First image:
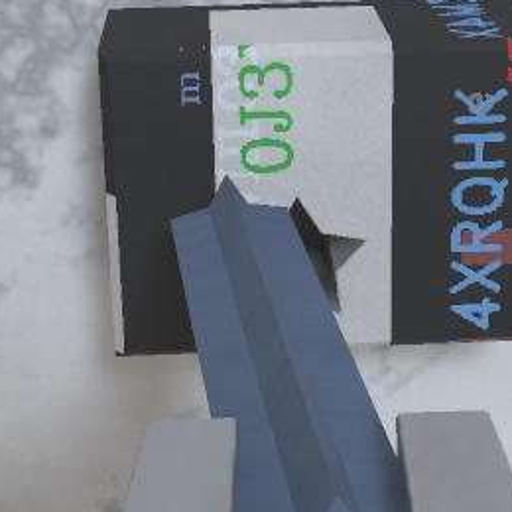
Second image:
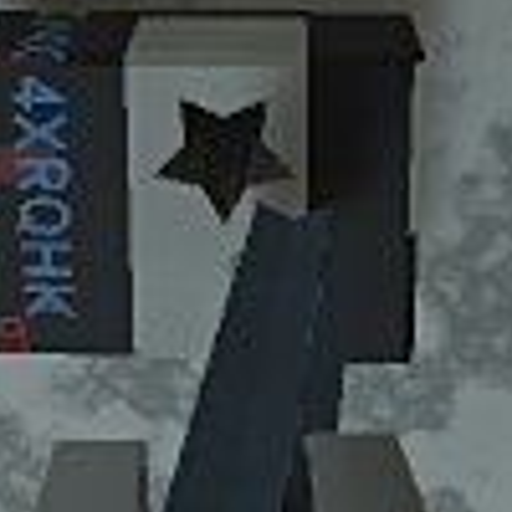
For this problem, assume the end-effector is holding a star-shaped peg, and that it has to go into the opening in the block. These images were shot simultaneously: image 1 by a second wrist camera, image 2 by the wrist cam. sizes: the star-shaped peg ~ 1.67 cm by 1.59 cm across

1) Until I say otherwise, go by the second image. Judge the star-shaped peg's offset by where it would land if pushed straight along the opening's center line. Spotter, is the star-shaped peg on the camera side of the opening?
No
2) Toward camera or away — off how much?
9.9 mm away from the camera.
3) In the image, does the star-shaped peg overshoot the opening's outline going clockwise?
No.
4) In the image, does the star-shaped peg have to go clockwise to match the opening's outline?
Yes.
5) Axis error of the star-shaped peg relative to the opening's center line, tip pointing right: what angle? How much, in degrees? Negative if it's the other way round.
6
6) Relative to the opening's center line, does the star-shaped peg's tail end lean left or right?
left
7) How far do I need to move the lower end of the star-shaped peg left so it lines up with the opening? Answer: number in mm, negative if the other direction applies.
10.8
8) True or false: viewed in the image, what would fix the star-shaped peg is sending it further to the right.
False
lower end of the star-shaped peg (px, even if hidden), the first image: (228, 227)
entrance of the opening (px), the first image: (298, 264)
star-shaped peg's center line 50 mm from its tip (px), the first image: (290, 424)
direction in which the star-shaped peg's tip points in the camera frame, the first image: [-0.14, -0.26, 0.96]
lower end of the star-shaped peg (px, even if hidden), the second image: (295, 246)
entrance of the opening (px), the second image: (224, 155)
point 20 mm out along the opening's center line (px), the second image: (217, 210)
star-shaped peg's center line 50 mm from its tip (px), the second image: (251, 454)
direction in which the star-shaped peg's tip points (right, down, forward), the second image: [0.20, -0.29, 0.94]
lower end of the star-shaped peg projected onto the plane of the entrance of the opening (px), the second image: (295, 221)
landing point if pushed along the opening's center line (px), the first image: (227, 203)
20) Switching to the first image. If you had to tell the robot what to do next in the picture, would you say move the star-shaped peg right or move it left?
I'd say move it right.
